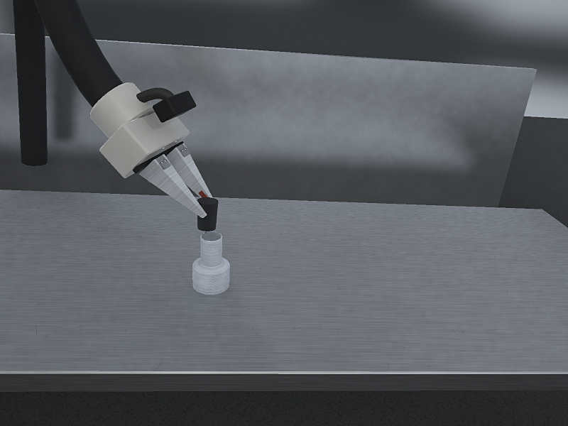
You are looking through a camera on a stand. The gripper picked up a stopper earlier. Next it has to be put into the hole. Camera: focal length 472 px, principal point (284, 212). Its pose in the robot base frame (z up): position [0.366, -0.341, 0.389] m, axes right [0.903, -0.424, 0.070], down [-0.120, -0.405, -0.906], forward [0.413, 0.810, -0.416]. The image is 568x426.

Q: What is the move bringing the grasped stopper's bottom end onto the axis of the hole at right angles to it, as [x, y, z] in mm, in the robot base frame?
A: [5.3, -4.7, 0.0]
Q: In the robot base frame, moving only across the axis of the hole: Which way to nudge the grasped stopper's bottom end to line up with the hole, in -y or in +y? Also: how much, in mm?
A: Hard to tell from this view: probably between 13.0 mm -y and 2.0 mm -y. A closer look or another angle would help.
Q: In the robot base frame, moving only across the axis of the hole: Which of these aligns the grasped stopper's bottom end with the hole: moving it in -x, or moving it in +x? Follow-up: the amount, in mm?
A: +x, 5.3 mm
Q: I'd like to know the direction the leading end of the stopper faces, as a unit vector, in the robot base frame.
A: [-0.05, -0.06, -1.00]
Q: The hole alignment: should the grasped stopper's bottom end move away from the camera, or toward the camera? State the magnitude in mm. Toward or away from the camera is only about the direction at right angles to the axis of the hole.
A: Can't tell exactly from this view: probably between 8.0 mm toward and 5.0 mm away. I'd look again from closer, or from another side.
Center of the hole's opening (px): (211, 236)
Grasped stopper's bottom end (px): (206, 227)
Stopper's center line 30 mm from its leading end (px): (207, 207)
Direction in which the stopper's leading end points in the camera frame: [-0.09, 0.93, 0.35]
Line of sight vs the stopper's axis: 67 degrees
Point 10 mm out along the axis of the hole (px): (211, 229)
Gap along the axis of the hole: 11.7 mm
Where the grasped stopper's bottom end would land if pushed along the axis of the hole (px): (206, 235)
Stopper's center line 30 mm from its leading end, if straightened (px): (206, 208)
